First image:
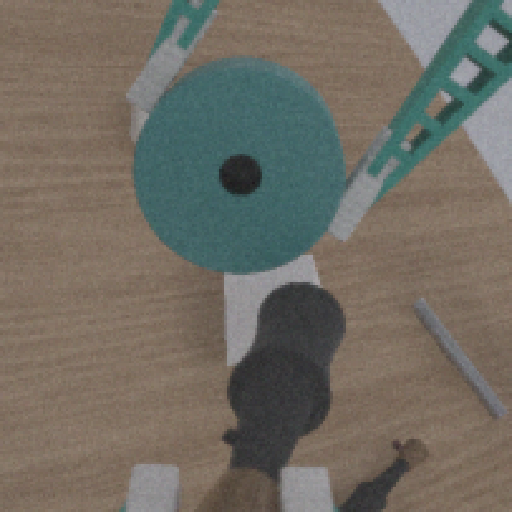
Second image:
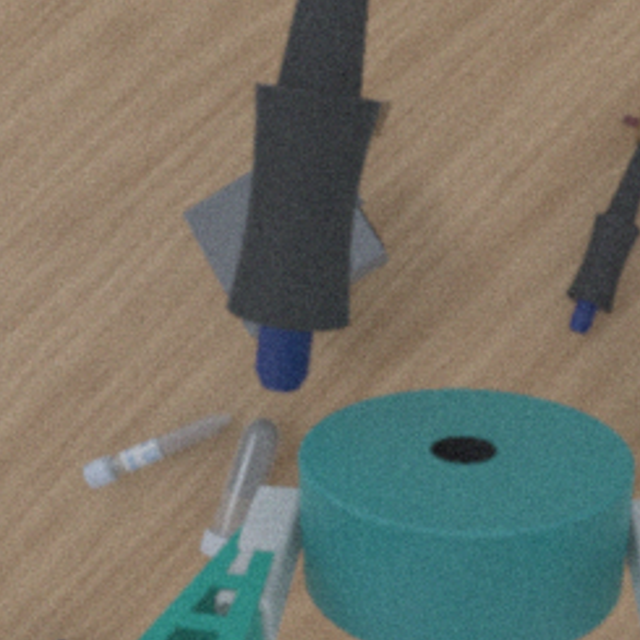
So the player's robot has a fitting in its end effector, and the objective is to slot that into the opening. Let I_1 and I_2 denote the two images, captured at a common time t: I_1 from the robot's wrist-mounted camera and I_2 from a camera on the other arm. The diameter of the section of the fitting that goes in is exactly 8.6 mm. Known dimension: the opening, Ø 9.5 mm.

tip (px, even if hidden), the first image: (307, 303)
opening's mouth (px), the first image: (240, 175)
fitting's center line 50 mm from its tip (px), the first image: (275, 405)
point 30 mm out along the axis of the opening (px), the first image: (234, 214)
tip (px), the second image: (280, 385)
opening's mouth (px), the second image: (463, 449)
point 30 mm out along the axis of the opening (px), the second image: (470, 241)
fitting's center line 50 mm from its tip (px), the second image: (322, 64)
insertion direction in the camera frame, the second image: [-0.05, 0.98, 0.20]
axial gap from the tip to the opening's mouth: 2 mm
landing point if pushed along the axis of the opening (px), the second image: (280, 396)
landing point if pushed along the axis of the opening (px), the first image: (307, 300)

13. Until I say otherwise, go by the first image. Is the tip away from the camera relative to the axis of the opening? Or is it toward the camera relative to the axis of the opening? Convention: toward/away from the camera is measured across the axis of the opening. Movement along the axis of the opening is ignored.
away

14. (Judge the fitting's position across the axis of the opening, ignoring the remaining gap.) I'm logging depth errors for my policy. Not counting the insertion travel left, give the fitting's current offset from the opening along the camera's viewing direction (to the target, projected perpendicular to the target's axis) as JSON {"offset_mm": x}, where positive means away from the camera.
{"offset_mm": 29}

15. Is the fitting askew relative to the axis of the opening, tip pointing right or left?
right

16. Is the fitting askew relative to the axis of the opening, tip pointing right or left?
right

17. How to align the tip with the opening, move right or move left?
left

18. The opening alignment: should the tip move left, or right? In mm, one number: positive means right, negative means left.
-16

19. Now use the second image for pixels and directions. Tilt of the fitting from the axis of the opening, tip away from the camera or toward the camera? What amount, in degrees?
toward, 3°

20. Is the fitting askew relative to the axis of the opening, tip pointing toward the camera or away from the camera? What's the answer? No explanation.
toward
